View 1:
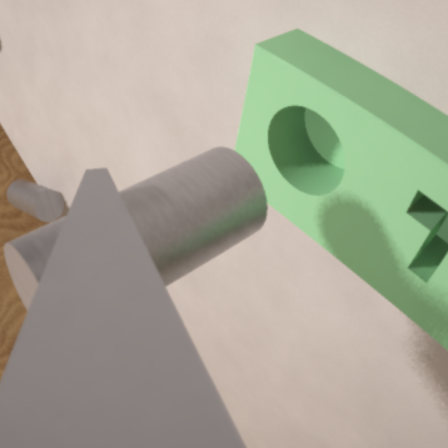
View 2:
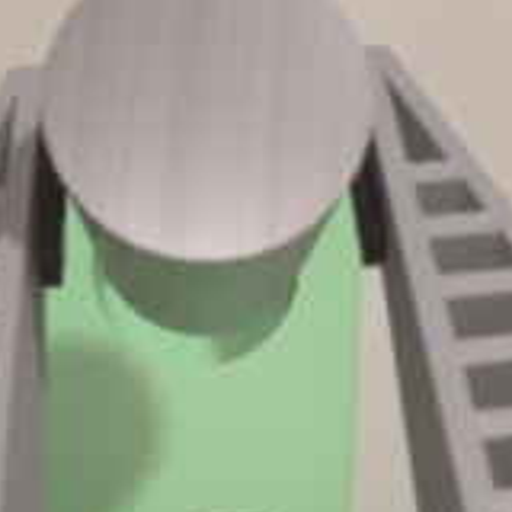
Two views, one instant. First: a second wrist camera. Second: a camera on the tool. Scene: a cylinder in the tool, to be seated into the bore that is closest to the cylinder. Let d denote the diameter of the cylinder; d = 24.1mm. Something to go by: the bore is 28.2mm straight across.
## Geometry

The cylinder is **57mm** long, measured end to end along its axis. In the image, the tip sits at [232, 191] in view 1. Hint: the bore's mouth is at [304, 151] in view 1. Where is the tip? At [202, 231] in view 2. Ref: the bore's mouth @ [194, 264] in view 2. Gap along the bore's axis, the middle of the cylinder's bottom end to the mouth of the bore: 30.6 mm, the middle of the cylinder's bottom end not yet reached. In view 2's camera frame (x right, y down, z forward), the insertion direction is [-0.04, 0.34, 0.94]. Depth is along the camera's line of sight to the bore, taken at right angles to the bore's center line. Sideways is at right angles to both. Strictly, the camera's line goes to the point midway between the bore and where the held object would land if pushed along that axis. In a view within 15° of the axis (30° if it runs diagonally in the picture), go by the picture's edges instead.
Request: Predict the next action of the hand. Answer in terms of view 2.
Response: Swing the cylinder's rear end 2° down in the image, pivoting on its tip. Then push it straight in.
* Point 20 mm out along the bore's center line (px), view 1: [260, 179]
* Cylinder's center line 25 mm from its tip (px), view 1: [154, 232]
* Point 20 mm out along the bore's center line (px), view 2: [191, 247]
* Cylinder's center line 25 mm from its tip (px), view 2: [203, 185]
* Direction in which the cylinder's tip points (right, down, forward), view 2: [-0.06, 0.38, 0.92]
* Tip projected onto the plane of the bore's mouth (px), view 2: [205, 260]
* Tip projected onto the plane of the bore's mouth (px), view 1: [303, 146]
